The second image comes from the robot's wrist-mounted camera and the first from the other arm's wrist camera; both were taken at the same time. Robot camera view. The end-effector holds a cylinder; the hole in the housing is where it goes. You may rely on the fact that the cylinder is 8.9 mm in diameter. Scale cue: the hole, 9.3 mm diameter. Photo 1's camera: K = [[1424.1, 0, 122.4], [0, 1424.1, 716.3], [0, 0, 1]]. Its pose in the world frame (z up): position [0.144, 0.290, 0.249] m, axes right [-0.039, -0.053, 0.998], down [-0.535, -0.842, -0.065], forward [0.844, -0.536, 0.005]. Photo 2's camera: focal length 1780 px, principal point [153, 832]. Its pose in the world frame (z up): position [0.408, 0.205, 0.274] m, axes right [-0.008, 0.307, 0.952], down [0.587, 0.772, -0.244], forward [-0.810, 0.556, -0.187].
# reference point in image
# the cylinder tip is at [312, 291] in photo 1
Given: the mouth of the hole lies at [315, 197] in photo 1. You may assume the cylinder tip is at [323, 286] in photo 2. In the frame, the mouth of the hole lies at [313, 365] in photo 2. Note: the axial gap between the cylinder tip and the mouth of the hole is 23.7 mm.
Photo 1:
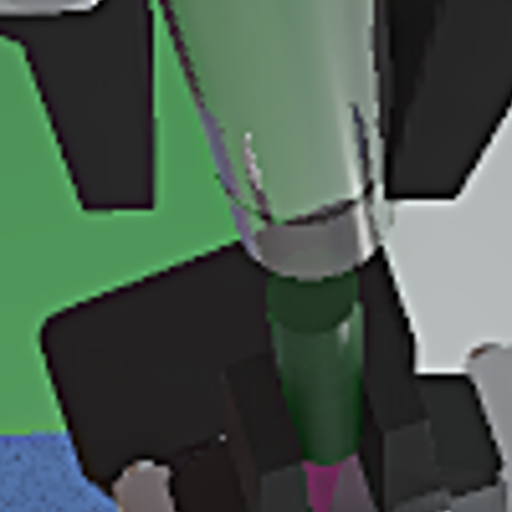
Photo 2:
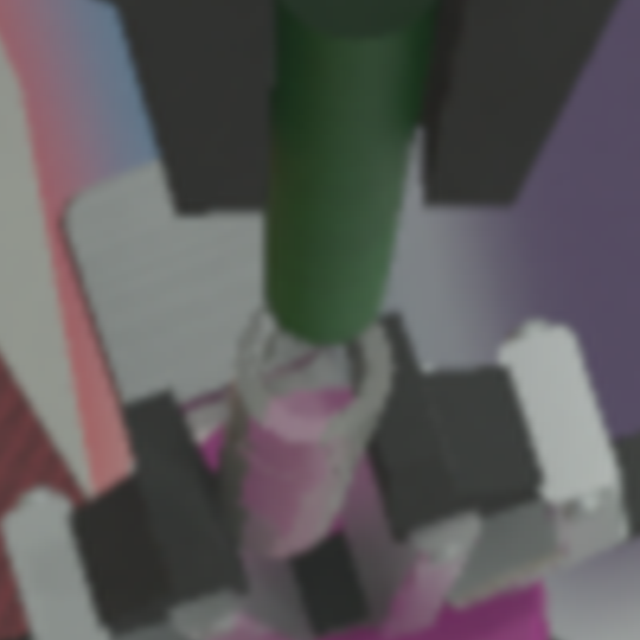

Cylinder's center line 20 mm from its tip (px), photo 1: [320, 371]
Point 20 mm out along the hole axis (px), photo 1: [335, 295]
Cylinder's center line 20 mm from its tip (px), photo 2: [338, 147]
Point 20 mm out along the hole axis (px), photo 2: [341, 270]
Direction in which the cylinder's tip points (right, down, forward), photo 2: [0.05, 0.12, 0.99]
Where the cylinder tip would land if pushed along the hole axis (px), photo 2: [292, 397]
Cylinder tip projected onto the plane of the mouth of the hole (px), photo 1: [284, 176]

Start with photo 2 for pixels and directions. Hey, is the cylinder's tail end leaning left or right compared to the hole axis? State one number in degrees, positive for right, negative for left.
-4

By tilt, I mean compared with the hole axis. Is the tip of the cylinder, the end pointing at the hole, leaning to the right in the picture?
Yes

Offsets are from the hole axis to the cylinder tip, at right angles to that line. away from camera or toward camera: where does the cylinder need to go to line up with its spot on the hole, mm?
away from camera, 3.1 mm

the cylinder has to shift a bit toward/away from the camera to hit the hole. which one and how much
away, 3.1 mm

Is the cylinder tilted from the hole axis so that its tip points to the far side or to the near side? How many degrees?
0°

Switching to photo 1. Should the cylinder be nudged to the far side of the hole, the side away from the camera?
No

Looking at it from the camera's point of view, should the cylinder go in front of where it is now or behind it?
front
